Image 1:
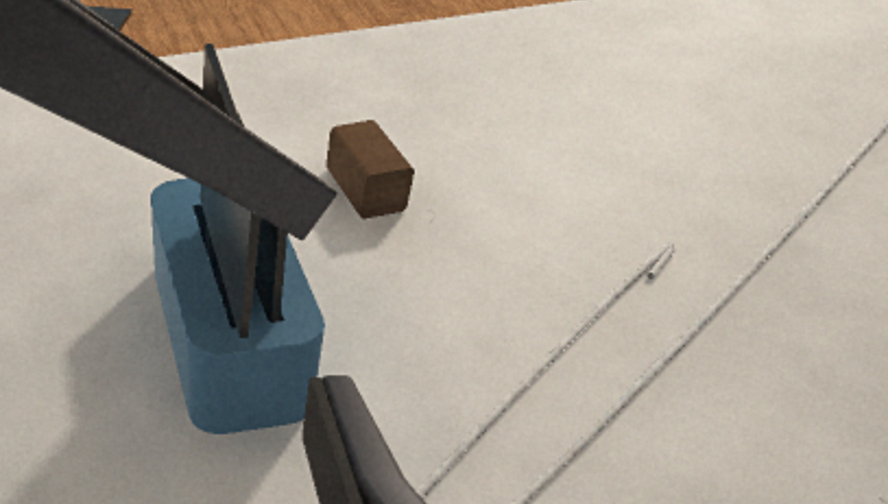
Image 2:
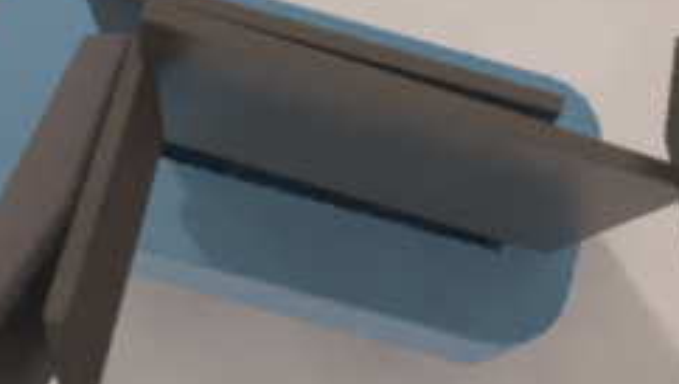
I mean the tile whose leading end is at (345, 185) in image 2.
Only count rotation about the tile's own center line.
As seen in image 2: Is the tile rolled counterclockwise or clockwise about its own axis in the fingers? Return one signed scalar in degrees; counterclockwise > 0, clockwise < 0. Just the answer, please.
-15
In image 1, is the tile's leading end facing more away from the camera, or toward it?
away
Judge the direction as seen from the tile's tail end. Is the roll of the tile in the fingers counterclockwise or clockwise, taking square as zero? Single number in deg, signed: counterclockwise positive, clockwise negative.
-15
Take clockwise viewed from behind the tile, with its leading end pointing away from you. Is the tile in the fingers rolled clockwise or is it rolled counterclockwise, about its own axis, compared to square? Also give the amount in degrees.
clockwise, 15°
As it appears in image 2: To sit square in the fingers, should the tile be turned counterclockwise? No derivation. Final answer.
yes
